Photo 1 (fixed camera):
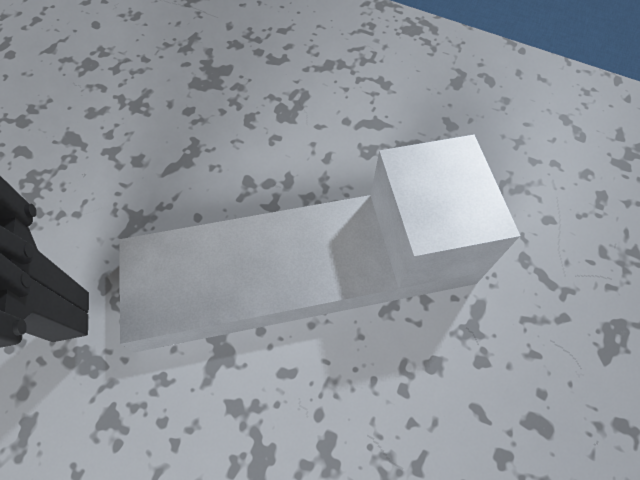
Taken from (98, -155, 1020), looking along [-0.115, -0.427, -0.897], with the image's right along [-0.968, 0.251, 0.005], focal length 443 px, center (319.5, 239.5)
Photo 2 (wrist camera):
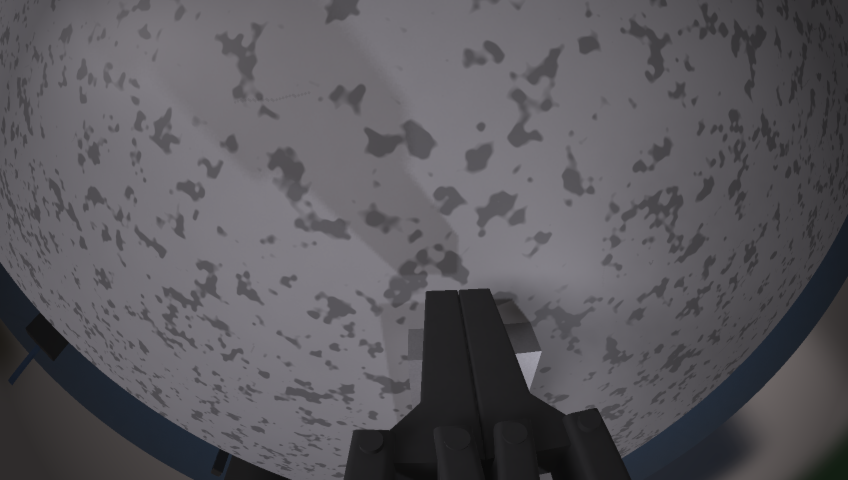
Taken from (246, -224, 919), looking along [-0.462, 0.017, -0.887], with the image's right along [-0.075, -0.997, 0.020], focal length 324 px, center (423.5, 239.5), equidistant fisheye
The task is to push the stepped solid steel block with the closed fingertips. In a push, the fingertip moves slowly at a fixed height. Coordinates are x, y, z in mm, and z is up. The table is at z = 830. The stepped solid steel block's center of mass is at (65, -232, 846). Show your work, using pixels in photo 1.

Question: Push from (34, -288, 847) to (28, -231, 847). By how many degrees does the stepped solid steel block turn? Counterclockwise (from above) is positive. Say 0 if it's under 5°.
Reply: Center of mass: (346, 245)
Path: (375, 133) to (426, 228)
Looking along the push, its line passes 36 mm left of the center of mass.
Pushing on the left turns it clockwise.
Answer: -22
